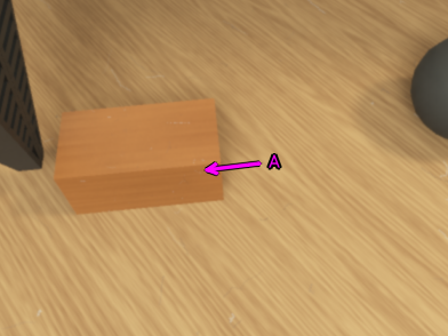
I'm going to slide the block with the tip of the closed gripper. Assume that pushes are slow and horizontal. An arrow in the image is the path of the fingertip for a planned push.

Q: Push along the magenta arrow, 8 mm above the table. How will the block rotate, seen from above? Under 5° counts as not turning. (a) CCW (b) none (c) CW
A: b
